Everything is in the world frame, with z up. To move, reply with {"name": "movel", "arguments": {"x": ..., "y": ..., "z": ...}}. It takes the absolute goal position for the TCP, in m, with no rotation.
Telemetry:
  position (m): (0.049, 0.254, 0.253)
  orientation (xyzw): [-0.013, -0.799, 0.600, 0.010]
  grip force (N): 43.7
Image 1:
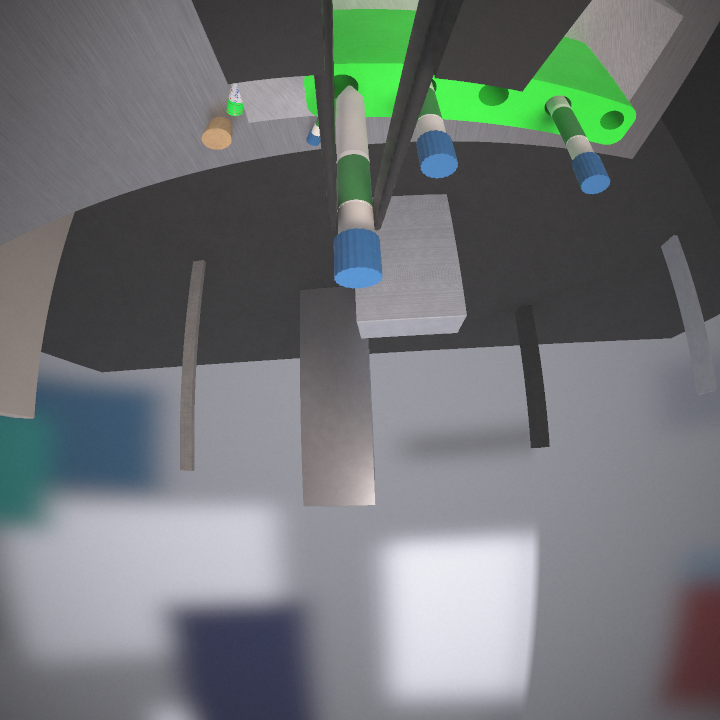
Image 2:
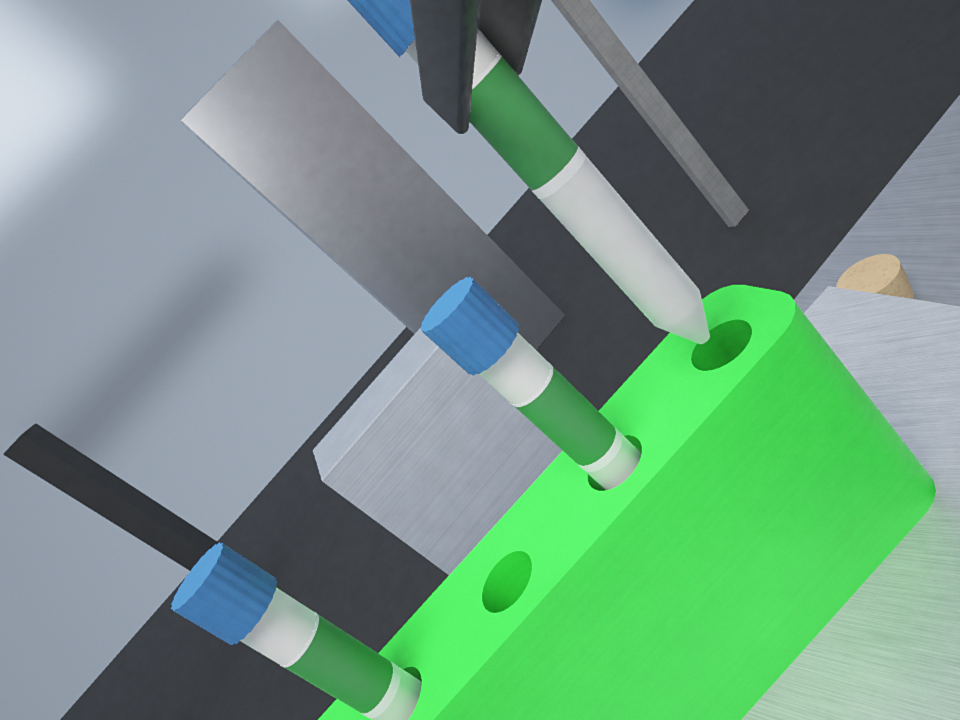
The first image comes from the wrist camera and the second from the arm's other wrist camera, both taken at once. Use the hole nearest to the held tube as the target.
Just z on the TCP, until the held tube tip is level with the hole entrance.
{"name": "movel", "arguments": {"x": 0.049, "y": 0.254, "z": 0.245}}
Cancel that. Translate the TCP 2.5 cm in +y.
{"name": "movel", "arguments": {"x": 0.049, "y": 0.279, "z": 0.253}}
